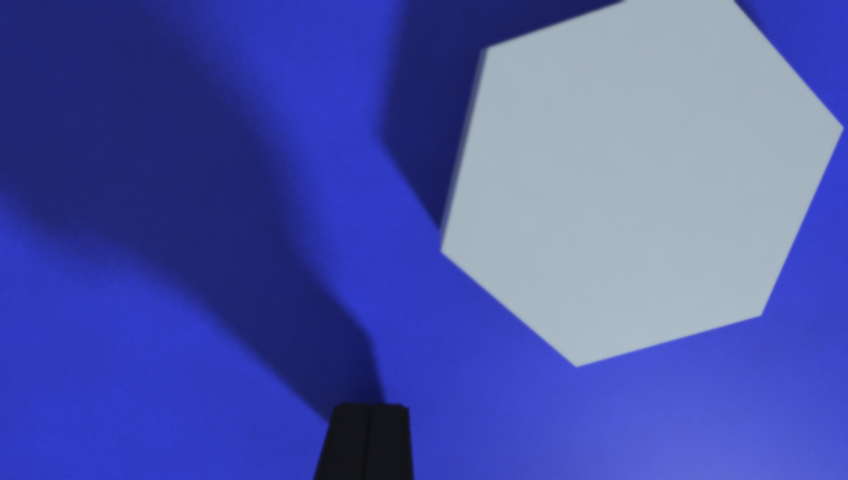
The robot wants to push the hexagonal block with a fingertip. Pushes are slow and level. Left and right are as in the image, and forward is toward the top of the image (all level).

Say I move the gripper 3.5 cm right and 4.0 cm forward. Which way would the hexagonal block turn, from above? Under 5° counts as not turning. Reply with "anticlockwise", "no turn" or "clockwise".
no turn
